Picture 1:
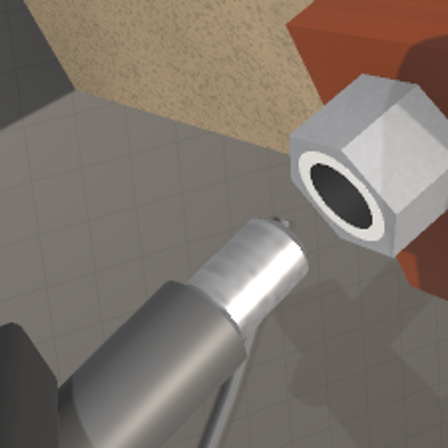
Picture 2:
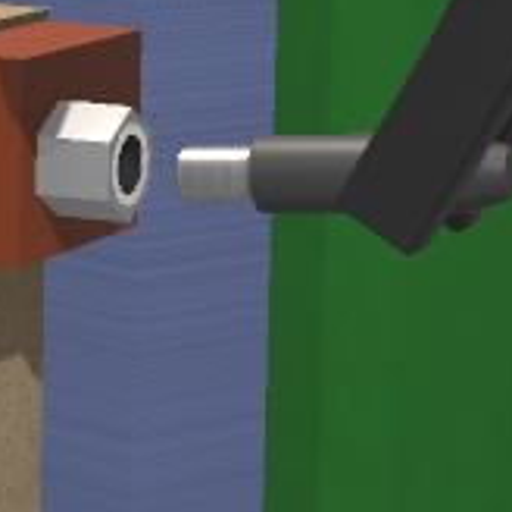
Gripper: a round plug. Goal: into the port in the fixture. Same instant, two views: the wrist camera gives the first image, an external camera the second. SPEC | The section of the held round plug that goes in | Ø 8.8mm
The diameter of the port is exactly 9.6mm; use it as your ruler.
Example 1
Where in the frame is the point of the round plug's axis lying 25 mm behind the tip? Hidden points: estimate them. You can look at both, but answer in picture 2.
(330, 174)
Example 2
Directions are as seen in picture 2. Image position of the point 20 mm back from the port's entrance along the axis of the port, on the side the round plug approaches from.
(248, 176)
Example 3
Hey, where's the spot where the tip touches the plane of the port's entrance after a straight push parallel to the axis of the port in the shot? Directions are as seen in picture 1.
(336, 195)
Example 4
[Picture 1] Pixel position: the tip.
(284, 240)
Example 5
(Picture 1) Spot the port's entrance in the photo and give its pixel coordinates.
(340, 196)
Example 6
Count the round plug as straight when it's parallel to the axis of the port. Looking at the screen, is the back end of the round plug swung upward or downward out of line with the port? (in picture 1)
downward
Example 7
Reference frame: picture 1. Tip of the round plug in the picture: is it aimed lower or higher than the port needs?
higher
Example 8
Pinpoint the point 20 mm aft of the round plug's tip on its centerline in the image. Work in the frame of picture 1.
(167, 359)
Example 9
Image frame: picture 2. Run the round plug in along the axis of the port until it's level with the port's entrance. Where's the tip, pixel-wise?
(130, 169)
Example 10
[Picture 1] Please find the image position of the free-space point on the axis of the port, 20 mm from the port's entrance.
(215, 305)
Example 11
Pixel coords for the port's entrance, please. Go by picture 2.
(130, 164)
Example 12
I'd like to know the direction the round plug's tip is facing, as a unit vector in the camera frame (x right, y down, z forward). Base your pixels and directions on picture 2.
[-0.98, 0.00, 0.21]
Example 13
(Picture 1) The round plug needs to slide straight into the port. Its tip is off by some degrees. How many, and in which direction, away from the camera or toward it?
3.5 degrees, away from the camera.
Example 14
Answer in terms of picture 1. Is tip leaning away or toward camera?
away
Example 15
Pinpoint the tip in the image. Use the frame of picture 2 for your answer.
(179, 174)
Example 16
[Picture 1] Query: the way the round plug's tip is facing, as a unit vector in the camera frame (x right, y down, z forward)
[0.71, -0.64, 0.30]
